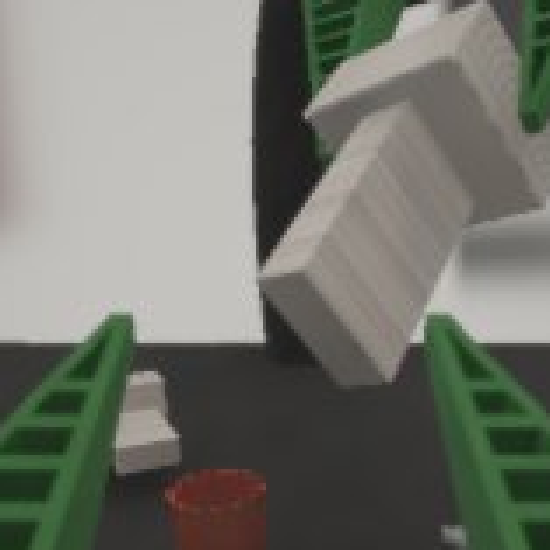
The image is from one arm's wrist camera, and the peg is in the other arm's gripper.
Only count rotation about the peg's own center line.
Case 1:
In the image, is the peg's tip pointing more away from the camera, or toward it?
toward
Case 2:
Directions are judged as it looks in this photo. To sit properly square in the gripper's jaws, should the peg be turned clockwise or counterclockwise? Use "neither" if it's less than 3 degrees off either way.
clockwise
